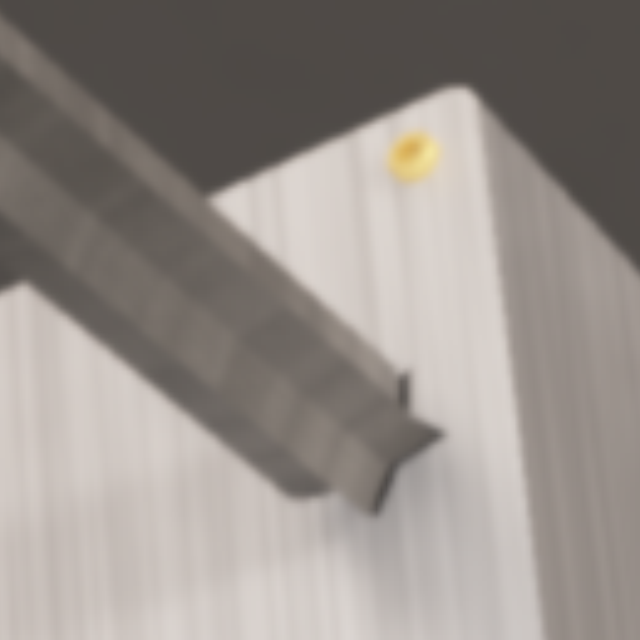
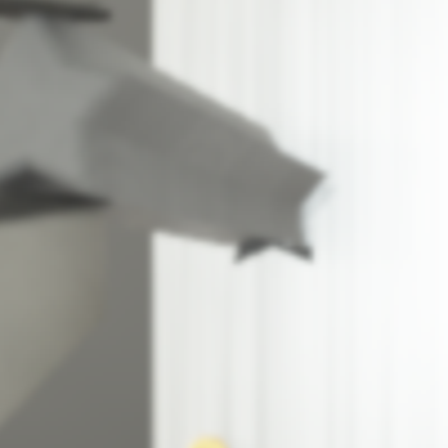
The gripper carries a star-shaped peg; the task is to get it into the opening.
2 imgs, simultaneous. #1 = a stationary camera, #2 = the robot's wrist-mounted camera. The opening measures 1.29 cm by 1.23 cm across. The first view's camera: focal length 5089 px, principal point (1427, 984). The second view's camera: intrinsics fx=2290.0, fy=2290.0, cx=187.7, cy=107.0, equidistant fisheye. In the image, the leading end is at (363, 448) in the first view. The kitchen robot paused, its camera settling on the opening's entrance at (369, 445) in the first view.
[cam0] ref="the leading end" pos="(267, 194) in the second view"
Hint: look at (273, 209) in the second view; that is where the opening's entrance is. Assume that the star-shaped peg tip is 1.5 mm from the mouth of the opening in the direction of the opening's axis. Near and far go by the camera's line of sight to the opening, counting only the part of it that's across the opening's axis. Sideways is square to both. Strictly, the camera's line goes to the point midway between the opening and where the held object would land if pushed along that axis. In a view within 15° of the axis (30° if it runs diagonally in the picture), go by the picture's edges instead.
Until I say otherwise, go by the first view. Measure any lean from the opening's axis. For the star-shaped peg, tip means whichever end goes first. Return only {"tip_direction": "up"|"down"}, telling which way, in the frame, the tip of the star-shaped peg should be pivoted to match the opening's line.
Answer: {"tip_direction": "down"}

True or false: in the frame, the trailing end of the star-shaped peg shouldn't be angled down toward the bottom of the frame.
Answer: True

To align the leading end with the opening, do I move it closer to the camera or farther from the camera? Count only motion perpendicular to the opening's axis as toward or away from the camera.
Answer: farther

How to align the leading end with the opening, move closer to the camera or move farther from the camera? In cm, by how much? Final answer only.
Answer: farther, 0.1 cm

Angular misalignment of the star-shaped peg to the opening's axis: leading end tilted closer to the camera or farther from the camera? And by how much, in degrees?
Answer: farther, 2°

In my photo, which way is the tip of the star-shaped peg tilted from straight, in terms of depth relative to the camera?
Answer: Away from the camera
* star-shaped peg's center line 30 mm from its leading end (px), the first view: (112, 235)
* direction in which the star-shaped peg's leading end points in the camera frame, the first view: [0.38, 0.39, 0.84]
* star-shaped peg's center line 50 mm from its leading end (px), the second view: (159, 154)
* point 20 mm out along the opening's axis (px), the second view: (234, 208)
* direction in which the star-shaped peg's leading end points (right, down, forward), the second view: [0.20, 0.10, 0.98]
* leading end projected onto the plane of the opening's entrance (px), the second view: (270, 194)
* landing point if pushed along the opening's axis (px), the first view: (374, 458)

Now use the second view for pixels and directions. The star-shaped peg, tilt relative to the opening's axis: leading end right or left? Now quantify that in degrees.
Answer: left, 1°

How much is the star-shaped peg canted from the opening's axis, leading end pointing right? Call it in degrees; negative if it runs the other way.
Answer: -1
